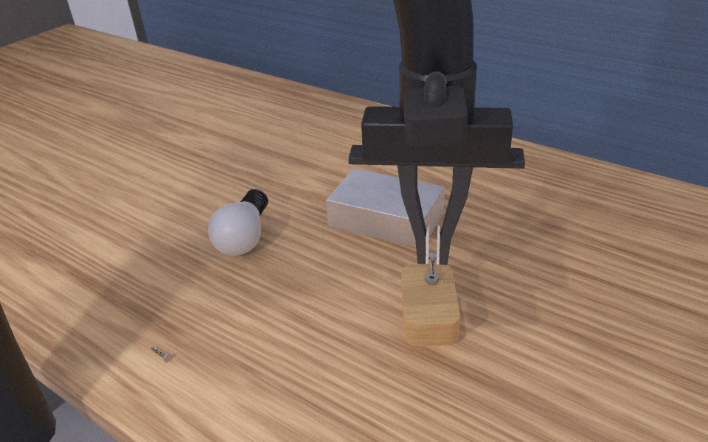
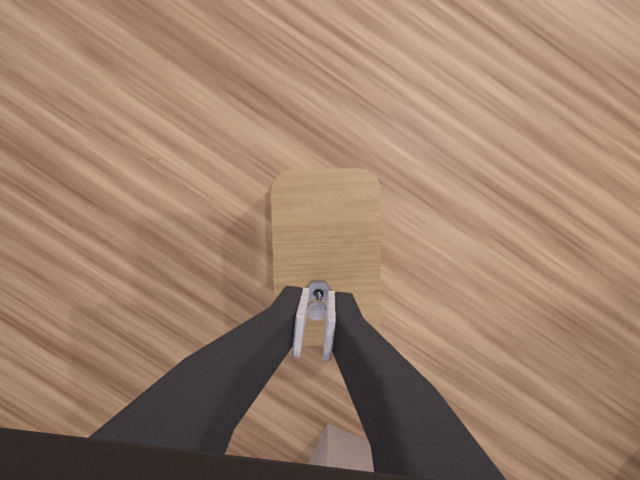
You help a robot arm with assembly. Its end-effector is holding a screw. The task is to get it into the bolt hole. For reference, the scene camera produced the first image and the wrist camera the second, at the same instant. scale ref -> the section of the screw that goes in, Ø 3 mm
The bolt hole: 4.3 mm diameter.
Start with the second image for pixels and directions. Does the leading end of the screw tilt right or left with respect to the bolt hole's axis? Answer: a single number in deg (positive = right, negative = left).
0
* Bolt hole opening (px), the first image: (432, 276)
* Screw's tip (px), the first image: (432, 274)
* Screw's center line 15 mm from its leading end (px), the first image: (432, 261)
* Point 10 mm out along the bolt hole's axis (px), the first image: (432, 268)
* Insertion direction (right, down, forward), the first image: [0.05, 0.80, 0.59]
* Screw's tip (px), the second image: (318, 295)
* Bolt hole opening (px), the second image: (318, 294)
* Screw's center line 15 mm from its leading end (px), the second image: (317, 305)
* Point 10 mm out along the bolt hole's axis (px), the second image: (317, 301)
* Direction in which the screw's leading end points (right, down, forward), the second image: [0.03, -0.15, 0.99]
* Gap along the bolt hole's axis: 4 mm
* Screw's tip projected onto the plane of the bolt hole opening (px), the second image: (318, 292)
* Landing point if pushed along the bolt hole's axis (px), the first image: (432, 277)
